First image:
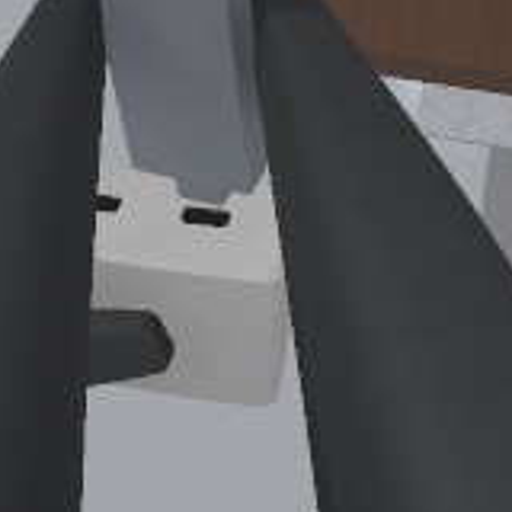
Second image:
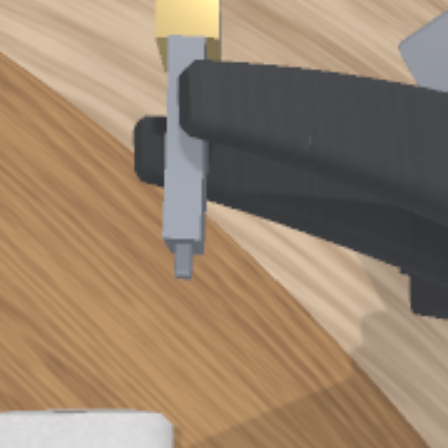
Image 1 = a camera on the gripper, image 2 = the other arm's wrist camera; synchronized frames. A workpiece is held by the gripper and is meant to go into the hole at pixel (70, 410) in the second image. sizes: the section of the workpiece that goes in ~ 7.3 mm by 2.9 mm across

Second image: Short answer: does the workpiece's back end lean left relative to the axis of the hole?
no
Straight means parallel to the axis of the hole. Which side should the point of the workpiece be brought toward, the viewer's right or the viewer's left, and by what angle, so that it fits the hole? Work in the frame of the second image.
The viewer's right, 4°
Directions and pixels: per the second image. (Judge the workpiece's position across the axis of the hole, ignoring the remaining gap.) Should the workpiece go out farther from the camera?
No
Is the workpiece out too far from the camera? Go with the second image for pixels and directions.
Yes
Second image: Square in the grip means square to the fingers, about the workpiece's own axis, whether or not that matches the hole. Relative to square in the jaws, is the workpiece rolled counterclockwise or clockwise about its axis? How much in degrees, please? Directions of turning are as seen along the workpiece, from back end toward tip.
27 degrees clockwise
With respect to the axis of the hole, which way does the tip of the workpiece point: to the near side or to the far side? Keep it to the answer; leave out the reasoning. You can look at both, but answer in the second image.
far side
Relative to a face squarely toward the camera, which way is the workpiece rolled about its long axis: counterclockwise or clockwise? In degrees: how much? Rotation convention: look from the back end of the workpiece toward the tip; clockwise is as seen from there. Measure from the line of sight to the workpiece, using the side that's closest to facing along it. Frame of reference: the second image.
Can't tell exactly from this view: somewhere between 23 degrees clockwise and 7 degrees counterclockwise. I'd look again from closer, or from another side.
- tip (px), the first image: (204, 195)
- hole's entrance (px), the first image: (205, 216)
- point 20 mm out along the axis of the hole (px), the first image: (203, 131)
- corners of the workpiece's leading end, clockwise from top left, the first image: (186, 184), (231, 194), (223, 207), (177, 196)
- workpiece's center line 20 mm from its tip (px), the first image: (186, 87)
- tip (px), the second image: (183, 277)
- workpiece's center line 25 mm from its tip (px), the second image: (188, 149)
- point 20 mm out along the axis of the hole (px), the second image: (69, 297)
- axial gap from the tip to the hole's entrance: 24.6 mm
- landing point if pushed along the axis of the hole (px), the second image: (184, 410)
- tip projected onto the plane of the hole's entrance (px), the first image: (206, 304)
